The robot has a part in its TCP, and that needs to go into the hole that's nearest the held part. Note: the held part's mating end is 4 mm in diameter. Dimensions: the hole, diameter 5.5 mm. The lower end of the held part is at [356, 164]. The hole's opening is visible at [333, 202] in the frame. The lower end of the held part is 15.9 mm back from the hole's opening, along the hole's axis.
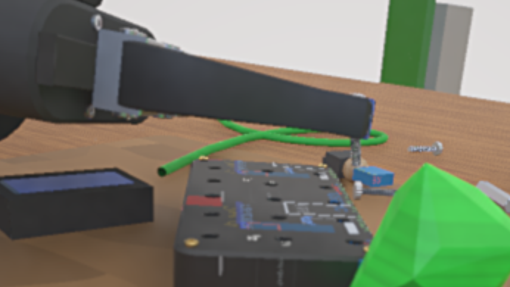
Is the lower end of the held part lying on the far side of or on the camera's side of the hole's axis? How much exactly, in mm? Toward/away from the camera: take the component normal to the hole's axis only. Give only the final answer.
Camera's side, 0.5 mm
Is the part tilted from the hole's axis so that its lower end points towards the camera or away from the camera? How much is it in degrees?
Unclear from this view: somewhere between 8° towards and 28° away. A closer look or another angle would help.
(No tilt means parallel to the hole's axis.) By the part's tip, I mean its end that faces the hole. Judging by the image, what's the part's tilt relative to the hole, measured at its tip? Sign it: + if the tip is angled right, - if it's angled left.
9°
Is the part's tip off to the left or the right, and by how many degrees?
The right, 9°
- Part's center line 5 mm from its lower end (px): [355, 152]
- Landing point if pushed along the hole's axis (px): [352, 204]
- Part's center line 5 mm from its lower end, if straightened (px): [358, 151]
